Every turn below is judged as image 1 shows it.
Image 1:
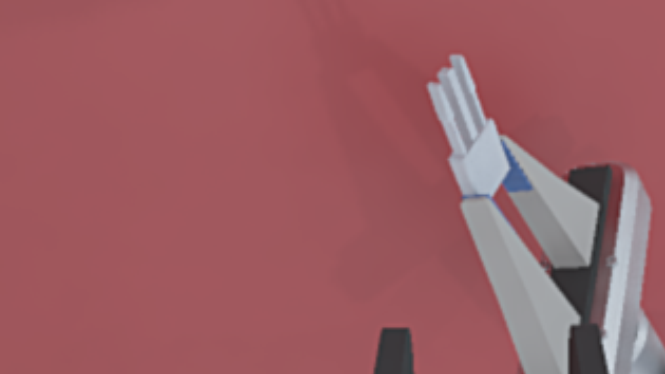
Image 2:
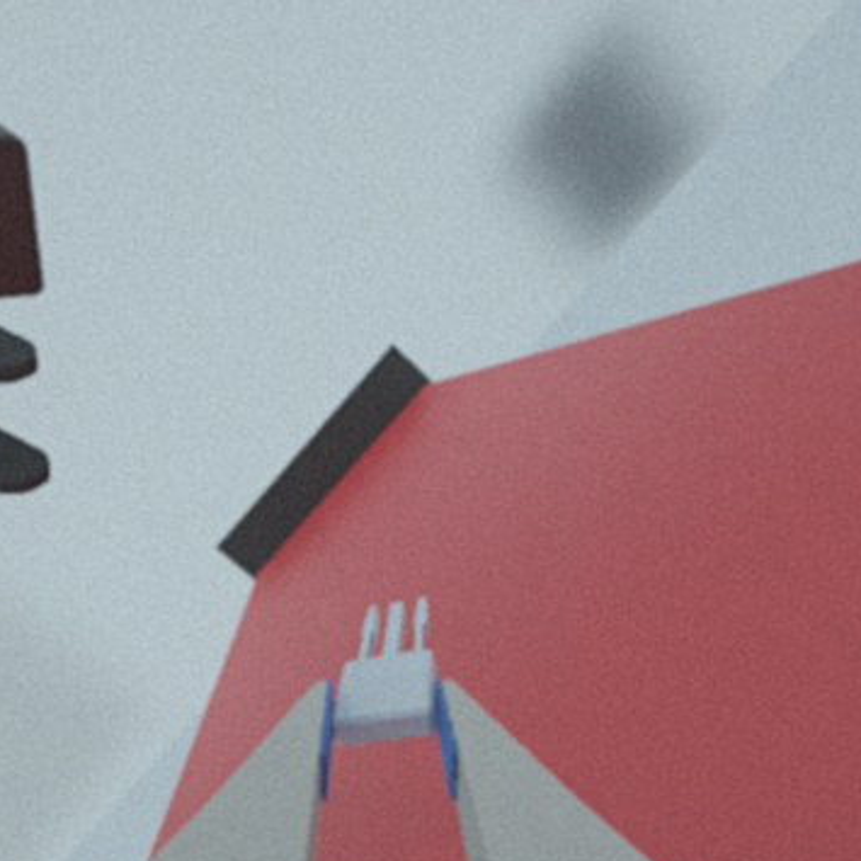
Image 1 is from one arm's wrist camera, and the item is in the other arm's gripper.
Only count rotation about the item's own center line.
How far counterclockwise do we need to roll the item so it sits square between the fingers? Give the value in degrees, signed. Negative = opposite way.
14.0
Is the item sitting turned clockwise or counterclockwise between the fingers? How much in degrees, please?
14.0° clockwise
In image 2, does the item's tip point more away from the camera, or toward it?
Away
